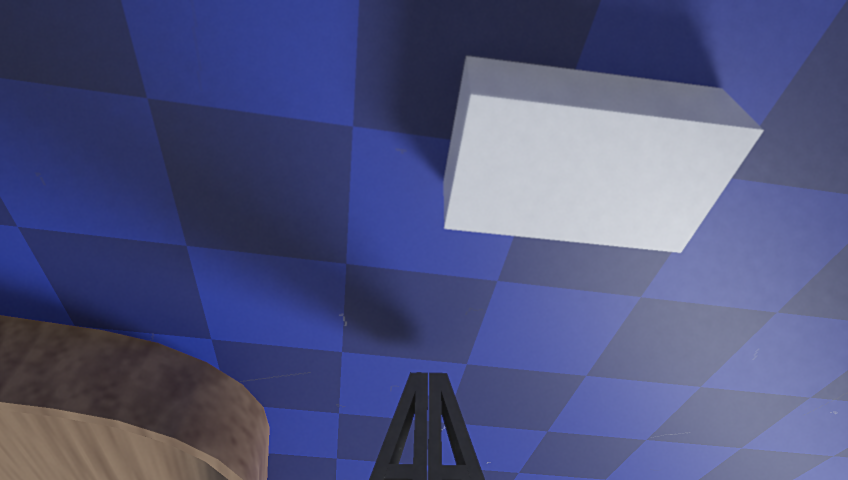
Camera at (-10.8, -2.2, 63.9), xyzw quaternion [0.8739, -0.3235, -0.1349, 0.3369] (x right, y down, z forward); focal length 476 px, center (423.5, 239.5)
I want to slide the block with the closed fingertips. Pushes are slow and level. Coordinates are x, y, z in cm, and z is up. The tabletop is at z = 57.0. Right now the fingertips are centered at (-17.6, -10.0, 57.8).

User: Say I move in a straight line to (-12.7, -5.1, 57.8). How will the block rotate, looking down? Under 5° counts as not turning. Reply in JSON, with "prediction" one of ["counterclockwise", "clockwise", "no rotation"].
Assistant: {"prediction": "clockwise"}
